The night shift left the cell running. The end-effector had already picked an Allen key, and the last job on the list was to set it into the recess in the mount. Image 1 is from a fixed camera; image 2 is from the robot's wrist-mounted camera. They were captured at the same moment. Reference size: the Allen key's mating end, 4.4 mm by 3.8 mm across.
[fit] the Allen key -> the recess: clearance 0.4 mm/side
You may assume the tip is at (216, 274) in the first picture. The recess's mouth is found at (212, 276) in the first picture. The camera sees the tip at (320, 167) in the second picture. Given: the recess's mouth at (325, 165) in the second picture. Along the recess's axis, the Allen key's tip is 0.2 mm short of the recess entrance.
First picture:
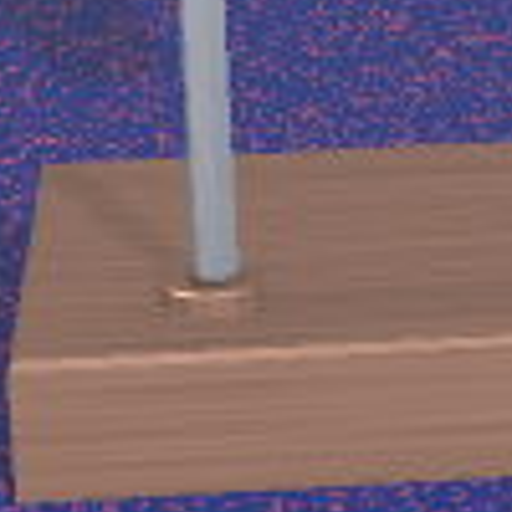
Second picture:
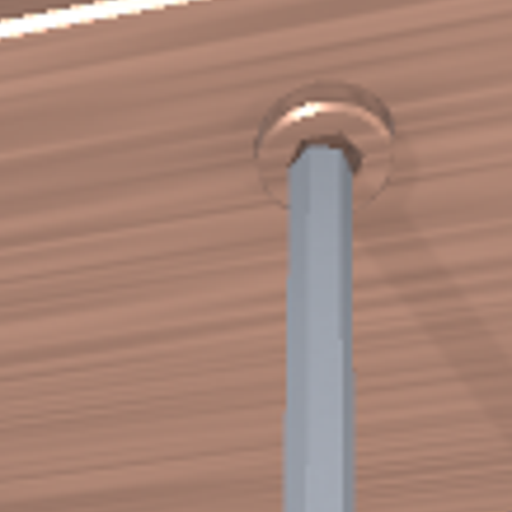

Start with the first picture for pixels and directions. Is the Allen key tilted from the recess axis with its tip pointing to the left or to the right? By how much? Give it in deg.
0°
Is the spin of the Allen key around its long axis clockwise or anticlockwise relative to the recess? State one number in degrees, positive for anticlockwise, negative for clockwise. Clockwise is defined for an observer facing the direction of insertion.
-17
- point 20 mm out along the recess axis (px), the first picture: (201, 74)
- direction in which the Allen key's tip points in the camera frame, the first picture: [0.02, 0.97, 0.25]
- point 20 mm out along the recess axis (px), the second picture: (324, 371)
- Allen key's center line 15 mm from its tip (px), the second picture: (320, 319)
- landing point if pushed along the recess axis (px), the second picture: (320, 166)
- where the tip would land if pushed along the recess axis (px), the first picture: (216, 276)
